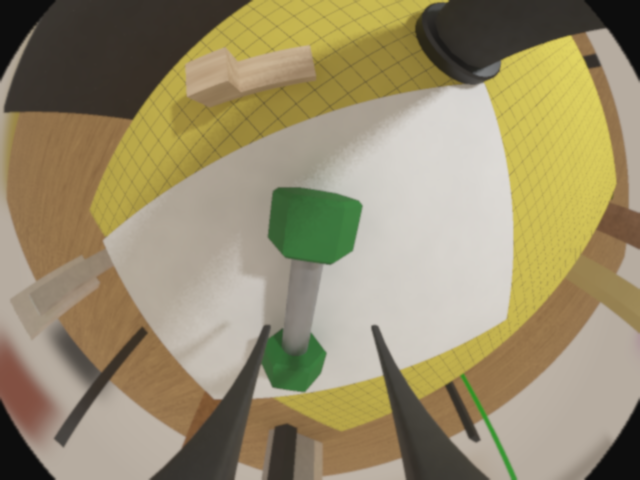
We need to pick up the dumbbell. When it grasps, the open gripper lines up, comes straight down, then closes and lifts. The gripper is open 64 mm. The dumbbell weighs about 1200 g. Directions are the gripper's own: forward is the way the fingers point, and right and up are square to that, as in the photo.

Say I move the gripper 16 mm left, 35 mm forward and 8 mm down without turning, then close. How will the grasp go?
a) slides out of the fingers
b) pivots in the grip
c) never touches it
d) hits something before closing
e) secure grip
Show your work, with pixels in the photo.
Open fingertips: [260, 304] and [340, 306]
Their height above the table: 33 mm
Way in: clear.
The fingers overlap it by 6 mm from their tips.
They meet a corner or a slope.
That's too steep for friction to hold.
Answer: a
